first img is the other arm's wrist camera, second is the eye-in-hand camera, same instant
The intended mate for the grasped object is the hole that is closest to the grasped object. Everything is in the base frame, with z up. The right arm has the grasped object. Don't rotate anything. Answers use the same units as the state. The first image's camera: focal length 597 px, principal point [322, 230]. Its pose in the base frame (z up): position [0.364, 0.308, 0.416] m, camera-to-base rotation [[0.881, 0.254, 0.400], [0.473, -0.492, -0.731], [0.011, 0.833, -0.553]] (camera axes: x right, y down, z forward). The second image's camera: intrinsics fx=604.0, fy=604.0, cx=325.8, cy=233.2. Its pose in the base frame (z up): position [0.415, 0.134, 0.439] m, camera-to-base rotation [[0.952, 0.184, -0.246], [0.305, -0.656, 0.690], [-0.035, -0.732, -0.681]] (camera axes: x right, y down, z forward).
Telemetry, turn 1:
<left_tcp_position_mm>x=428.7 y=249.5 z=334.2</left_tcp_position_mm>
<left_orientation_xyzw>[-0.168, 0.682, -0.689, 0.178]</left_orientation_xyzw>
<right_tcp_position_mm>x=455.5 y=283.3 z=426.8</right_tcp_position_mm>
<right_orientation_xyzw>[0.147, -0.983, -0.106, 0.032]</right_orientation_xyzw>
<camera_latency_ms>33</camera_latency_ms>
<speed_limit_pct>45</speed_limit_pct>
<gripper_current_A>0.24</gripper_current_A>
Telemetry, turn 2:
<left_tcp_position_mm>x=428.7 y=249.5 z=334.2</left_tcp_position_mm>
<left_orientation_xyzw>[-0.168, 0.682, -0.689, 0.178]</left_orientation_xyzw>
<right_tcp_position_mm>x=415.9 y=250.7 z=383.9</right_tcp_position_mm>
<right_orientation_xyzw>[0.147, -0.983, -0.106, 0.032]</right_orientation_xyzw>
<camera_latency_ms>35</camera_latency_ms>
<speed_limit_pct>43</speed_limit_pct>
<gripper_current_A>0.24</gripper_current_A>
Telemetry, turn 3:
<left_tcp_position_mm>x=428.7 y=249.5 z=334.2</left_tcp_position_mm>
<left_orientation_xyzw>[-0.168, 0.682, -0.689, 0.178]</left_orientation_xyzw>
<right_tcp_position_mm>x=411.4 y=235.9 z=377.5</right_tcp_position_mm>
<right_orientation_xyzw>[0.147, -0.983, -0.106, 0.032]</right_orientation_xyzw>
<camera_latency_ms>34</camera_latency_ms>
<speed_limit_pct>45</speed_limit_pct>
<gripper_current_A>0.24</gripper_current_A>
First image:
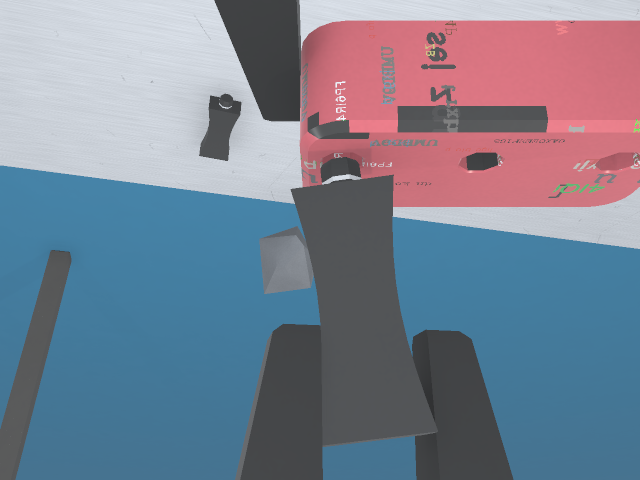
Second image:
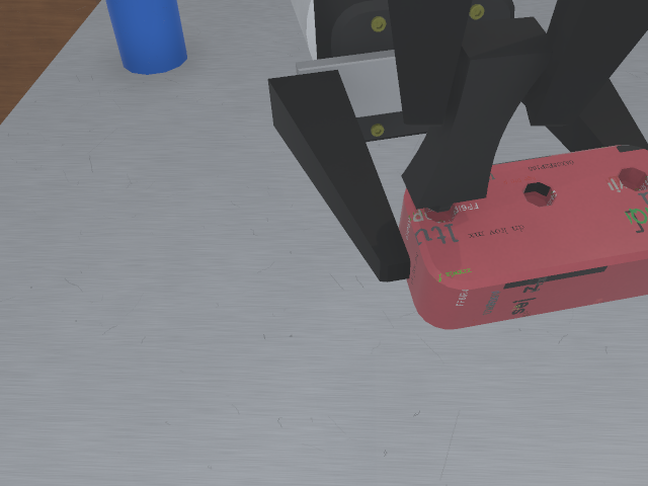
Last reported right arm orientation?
[0.147, -0.983, -0.106, 0.032]

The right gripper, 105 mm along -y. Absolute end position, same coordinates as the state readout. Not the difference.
x=411.4 y=130.9 z=377.5

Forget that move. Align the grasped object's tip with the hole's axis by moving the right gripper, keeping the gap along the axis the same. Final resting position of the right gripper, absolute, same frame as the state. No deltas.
x=412.5 y=235.1 z=377.2
